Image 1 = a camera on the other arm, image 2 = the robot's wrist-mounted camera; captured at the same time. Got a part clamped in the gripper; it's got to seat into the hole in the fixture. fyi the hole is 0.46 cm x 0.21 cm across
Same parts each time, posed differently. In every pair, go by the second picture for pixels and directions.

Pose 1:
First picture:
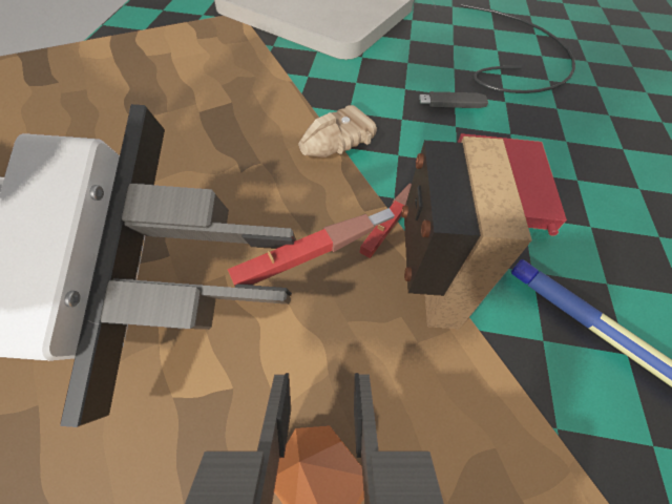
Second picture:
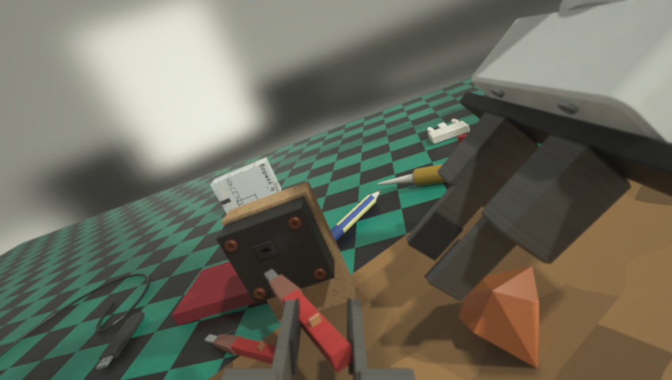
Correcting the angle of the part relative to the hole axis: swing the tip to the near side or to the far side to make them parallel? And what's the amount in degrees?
Near side, 21 degrees
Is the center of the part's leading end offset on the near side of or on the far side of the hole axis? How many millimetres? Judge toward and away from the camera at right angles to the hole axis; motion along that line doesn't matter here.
Far side, 5.1 mm

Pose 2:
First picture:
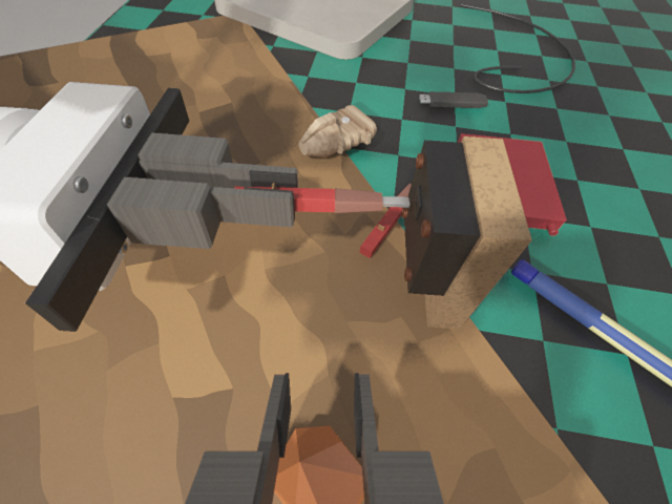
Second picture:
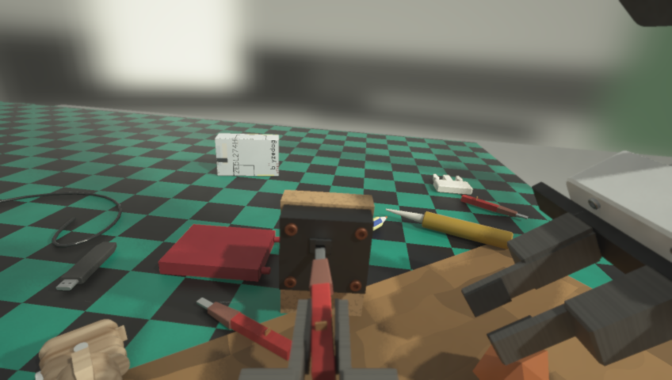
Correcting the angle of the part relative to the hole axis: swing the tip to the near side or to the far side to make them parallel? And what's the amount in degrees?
0 degrees
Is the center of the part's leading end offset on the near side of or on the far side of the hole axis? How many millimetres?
Near side, 0.1 mm

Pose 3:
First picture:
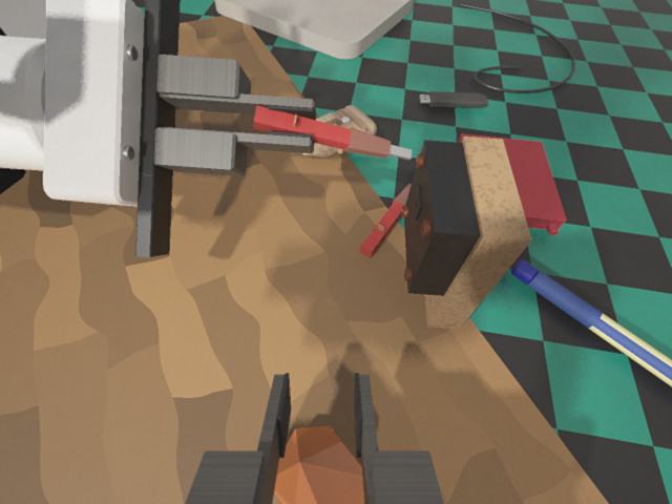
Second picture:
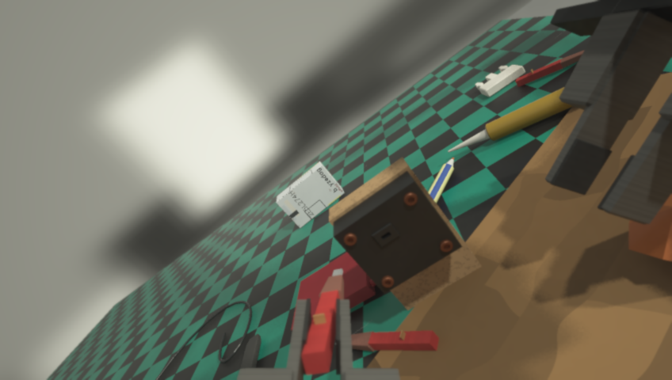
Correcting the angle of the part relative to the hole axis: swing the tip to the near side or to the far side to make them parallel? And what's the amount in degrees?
Near side, 14 degrees
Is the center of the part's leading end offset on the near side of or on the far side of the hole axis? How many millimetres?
Far side, 15.3 mm

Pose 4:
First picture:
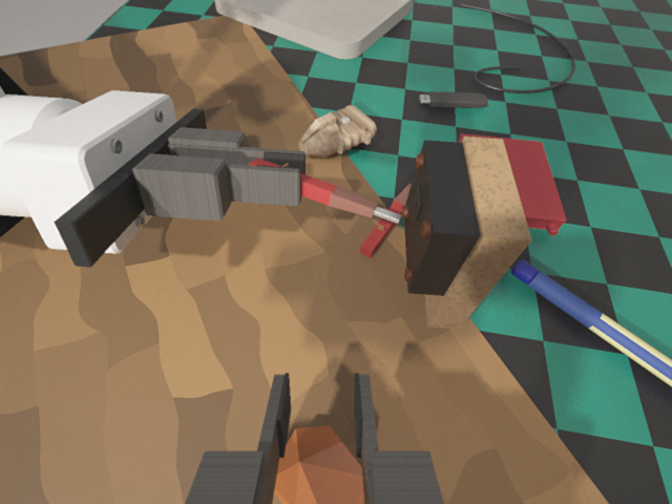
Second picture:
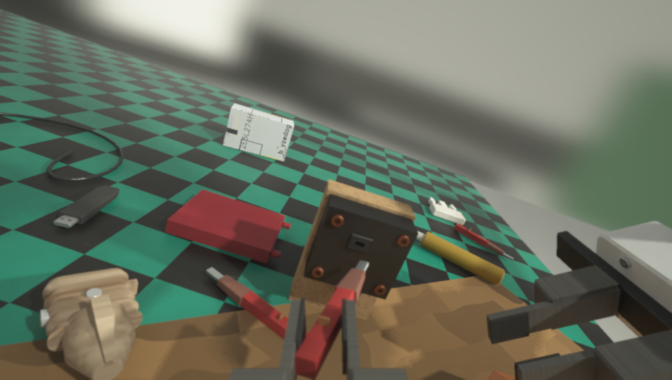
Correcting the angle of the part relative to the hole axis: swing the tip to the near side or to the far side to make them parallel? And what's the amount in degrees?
Near side, 9 degrees
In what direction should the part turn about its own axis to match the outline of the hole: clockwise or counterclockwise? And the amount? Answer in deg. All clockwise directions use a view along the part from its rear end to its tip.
Clockwise, 19 degrees
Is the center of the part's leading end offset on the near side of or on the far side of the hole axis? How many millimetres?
Far side, 6.8 mm

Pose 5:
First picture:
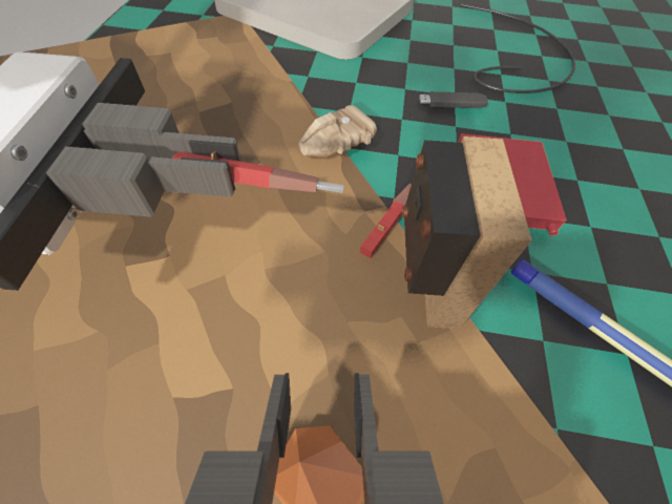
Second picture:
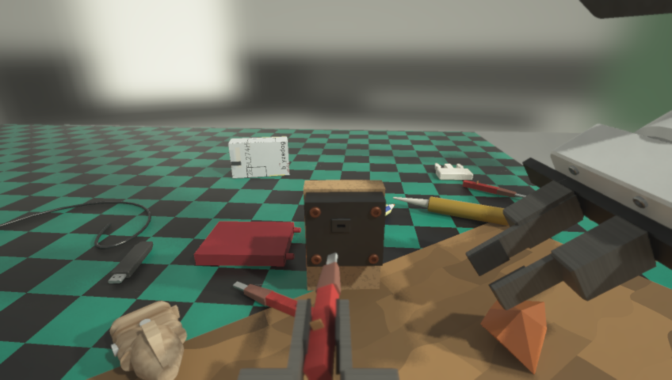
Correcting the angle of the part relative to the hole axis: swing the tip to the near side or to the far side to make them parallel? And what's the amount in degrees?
Near side, 3 degrees
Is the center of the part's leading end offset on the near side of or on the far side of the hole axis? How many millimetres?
Far side, 0.3 mm
